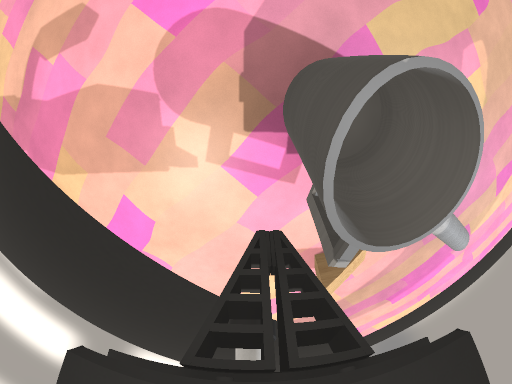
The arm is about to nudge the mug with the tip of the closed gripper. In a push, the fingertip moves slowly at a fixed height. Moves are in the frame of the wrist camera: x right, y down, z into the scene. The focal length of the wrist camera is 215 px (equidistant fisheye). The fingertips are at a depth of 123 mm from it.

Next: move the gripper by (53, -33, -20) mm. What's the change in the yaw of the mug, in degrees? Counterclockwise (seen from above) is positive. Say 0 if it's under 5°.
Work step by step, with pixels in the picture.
The push goes from (268, 235) to (370, 176).
In the picture, it goes mostly right.
The center of mass is at (357, 136). Projected to the push's height, it's at (376, 150).
The push's line passes below the center of mass.
Pushing right, below the center of mass, turns it counterclockwise.
Answer: 32
